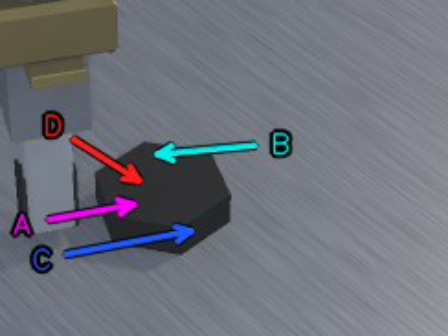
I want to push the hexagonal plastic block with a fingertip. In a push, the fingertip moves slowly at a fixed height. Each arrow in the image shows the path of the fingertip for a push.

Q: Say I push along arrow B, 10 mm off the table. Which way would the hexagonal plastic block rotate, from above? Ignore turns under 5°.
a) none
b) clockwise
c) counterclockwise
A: c
